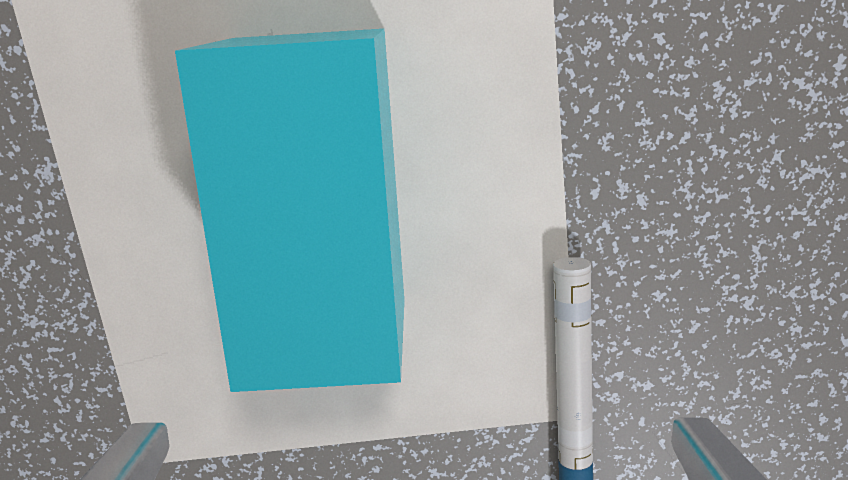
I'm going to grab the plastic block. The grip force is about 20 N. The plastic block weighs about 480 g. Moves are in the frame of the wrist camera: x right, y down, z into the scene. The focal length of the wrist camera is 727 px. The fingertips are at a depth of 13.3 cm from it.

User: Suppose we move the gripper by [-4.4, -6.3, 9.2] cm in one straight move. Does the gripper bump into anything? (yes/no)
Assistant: no
